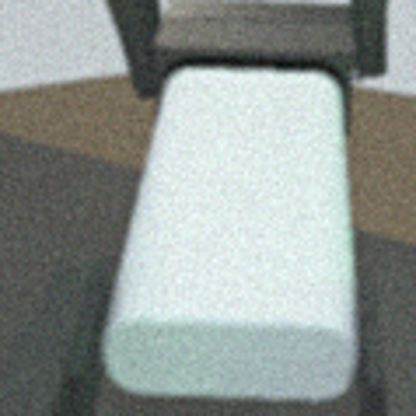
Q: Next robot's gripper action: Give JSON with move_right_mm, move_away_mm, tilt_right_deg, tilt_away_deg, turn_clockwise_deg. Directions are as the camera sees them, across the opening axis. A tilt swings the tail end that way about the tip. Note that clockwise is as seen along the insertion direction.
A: {"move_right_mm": 0.0, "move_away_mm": 0.0, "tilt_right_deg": 0, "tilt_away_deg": 0, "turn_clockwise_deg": 0}

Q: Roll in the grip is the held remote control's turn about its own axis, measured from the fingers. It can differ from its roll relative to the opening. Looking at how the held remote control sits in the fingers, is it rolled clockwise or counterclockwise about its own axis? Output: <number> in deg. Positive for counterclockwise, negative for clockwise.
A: 0.0
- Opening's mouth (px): (254, 92)
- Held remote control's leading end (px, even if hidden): (253, 101)
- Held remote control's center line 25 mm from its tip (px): (248, 161)
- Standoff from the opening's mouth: 5 mm
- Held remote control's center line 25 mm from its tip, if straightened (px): (248, 161)
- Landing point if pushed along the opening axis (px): (254, 92)
